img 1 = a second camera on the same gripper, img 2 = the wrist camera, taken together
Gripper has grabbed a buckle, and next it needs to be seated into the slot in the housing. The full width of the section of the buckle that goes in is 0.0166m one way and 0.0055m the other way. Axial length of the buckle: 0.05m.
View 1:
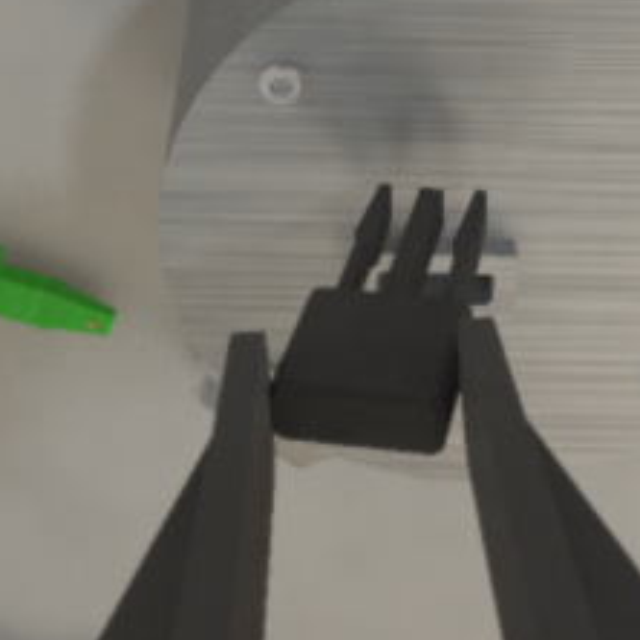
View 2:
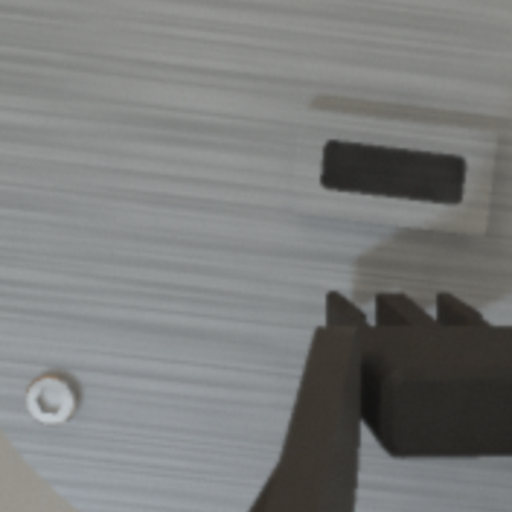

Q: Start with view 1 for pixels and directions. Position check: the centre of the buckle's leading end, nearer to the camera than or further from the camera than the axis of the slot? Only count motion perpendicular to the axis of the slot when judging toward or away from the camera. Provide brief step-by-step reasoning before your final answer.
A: Tip at [433, 203], slot at [435, 288]
Gap along the axis ≈ 2.1 mm
Pushed straight in, it lands at [432, 194]
Its miss has a component of 93.5 px nearer to the camera
Scale that way ≈ 5.63 px/mm
Offset = 93.5 / 5.63 = 16.6 mm
Answer: Nearer
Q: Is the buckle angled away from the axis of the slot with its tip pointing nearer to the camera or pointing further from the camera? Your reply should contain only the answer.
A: Further
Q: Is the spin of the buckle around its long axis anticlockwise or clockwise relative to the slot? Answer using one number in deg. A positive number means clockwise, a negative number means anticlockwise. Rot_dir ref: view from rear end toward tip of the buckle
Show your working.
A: Across its tip, its midline runs from [380, 199] to [486, 207]
Matched to the slot, that would run from [380, 195] to [486, 211]
So it's rolled about 5° anticlockwise
Answer: -5
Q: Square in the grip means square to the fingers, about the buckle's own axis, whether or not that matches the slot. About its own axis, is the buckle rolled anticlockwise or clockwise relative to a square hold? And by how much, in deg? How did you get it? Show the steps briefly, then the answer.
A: Across its tip, its midline runs from [380, 199] to [486, 207]
Square in the fingers, that would run from [380, 199] to [486, 206]
So it's rolled about 0°
Answer: 0°
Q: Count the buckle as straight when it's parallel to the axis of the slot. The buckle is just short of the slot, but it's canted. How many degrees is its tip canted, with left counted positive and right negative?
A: -13°
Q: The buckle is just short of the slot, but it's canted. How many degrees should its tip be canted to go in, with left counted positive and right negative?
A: +13°
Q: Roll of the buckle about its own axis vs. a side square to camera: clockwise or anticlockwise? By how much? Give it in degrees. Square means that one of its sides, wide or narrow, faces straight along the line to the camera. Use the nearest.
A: 18° anticlockwise
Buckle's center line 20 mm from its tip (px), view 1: [404, 281]
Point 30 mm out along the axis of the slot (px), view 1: [446, 431]
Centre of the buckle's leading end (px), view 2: [388, 314]
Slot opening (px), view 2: [393, 172]
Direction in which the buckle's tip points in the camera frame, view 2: [-0.24, -0.27, 0.93]
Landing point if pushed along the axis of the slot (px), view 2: [388, 313]
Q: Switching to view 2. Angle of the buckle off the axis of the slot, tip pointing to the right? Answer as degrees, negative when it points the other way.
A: -13
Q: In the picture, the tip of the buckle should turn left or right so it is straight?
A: right
